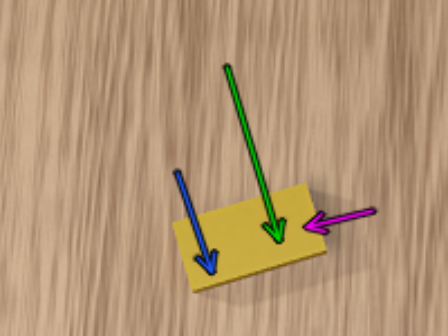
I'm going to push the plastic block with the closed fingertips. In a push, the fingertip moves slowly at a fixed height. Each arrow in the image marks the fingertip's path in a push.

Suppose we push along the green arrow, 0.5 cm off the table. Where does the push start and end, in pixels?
From (227, 66) to (279, 240)

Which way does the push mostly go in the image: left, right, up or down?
down

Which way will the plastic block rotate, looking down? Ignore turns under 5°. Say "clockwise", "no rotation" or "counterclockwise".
clockwise
